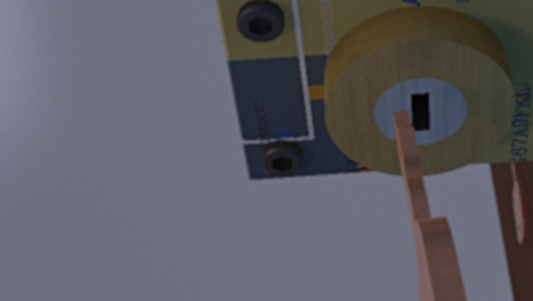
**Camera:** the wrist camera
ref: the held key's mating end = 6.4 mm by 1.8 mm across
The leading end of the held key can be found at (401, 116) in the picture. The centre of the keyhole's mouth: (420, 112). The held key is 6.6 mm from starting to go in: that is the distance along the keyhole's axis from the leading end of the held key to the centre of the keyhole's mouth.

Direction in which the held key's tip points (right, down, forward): [-0.14, -0.61, 0.78]
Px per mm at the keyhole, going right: 7.5
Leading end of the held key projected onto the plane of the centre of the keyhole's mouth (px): (398, 80)

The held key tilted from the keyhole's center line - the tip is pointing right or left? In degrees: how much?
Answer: 4 degrees left

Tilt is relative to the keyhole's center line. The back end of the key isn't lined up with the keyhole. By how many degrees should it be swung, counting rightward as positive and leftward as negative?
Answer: -4°

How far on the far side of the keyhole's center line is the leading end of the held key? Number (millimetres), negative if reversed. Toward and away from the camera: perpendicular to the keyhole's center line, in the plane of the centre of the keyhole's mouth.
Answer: -6

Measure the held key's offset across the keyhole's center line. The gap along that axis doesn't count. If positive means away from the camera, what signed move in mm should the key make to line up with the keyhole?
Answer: +6 mm

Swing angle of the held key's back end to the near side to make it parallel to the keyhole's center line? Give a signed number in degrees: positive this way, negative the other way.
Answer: 0
